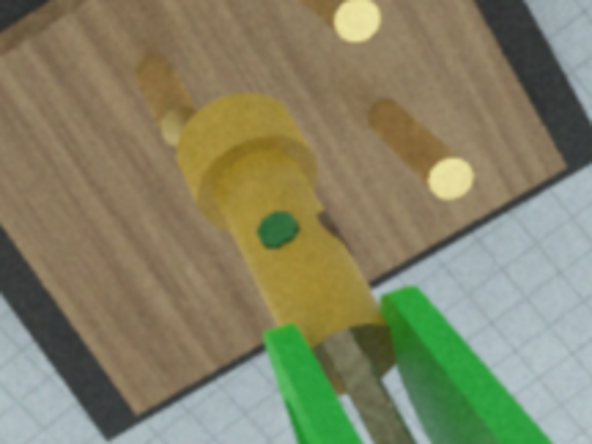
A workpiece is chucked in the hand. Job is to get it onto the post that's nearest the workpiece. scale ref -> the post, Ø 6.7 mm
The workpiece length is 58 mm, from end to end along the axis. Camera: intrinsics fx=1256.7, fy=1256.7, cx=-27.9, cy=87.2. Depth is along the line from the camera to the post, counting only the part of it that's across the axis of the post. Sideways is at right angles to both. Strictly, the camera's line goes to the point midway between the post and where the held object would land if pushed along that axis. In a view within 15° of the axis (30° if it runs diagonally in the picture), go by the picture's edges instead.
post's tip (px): [182, 126]
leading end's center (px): [233, 140]
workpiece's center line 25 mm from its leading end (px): [296, 258]
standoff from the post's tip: 12.4 mm
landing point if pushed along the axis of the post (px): [216, 114]
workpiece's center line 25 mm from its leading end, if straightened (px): [274, 204]
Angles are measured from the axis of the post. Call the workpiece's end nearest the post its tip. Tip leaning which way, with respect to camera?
Toward the camera.
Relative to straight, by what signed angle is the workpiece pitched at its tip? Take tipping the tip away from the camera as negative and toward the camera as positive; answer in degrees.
+21°
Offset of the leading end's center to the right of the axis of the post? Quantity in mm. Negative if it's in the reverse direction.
+5.4
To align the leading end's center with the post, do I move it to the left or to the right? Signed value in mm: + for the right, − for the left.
-5.4
